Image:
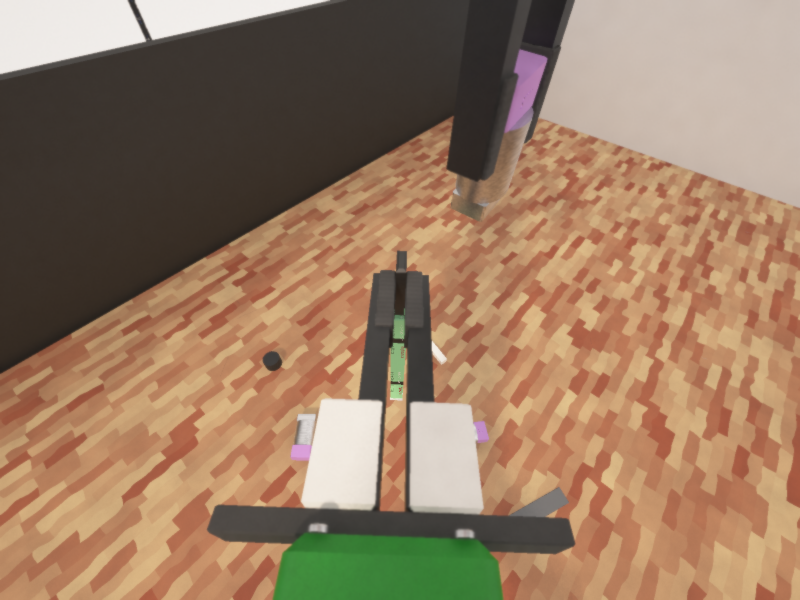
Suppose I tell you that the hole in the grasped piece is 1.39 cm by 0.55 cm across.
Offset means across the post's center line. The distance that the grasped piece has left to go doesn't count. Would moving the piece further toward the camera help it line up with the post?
Yes
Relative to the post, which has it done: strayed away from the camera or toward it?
away
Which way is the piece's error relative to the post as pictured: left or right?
Right
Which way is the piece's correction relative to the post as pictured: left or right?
Left
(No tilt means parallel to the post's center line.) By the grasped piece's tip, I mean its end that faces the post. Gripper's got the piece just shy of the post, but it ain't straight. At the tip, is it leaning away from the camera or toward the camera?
Away
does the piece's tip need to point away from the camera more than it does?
no
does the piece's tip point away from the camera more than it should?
yes
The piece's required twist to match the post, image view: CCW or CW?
CCW
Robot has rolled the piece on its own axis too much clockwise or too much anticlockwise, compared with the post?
clockwise
